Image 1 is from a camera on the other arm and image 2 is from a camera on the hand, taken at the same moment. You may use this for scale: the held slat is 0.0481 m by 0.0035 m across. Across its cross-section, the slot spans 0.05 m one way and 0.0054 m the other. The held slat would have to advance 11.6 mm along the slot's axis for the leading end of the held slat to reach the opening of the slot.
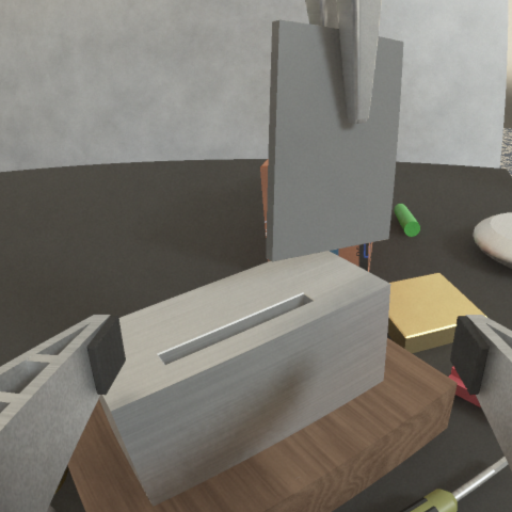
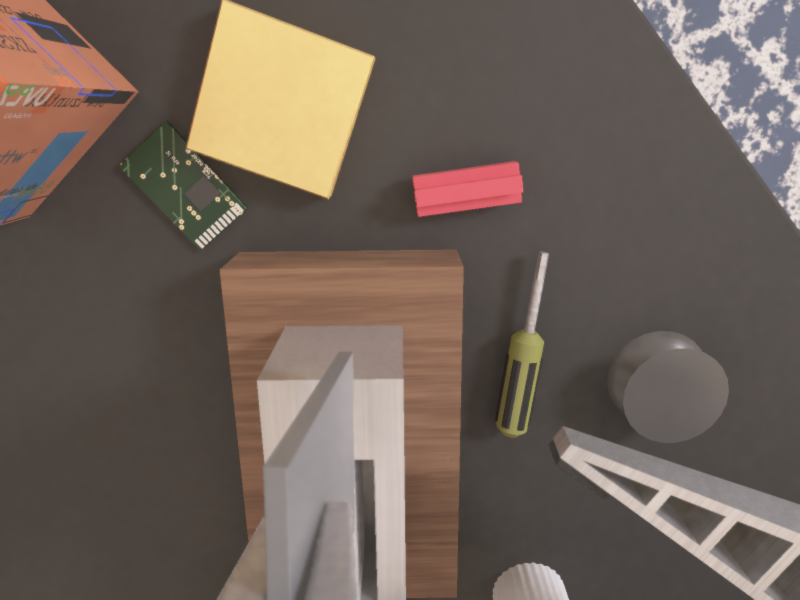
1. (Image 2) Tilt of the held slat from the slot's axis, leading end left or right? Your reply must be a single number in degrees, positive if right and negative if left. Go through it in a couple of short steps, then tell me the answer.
Leading end at (347, 442)
50 mm back along its center line: (305, 553)
If it were straight, that would be at (323, 590)
The difference has a component of 21.3 px left
At about 5.67 px/mm, that's 21.3 / 5.67 = 3.8 mm
Its rear end leans asin(3.8 / 50) = 4° that way, so its leading end points right
Final answer: +4
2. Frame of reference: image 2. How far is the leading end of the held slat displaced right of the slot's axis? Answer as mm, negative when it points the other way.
-8.1
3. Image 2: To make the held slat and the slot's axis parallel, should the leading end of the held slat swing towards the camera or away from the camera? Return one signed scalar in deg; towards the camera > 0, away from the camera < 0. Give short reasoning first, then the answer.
If it were straight, the held slat would be seen about 31° from end-on
It's seen about 24° from end-on
Its rear end leans 31 - 24 = 7° towards the camera, so its leading end points away from the camera
Final answer: +7
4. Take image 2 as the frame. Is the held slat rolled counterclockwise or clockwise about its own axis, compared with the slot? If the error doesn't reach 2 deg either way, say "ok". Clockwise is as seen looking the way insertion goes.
ok
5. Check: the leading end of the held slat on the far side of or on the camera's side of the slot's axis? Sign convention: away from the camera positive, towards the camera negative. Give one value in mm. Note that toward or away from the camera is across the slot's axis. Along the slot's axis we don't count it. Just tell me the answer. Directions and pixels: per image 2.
-37.0
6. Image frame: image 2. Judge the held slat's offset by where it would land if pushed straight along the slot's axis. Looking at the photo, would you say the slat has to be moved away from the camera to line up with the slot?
Yes
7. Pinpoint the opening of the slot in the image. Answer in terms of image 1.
(240, 326)
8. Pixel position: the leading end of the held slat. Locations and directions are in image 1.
(332, 248)
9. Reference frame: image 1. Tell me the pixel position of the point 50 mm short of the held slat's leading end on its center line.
(342, 89)
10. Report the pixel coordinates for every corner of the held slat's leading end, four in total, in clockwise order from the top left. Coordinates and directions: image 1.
(266, 258), (381, 236), (388, 239), (272, 262)
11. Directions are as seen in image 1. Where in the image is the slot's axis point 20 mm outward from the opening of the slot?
(231, 265)
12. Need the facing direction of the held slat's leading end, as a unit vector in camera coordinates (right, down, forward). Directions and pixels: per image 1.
[-0.03, 0.93, 0.37]
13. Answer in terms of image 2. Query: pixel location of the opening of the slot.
(366, 534)
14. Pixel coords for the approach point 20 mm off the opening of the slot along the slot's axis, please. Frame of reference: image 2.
(362, 585)
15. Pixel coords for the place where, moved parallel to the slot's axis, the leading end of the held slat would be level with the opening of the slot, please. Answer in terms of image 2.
(350, 420)
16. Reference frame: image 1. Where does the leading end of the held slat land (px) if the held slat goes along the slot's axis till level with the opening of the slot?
(333, 279)
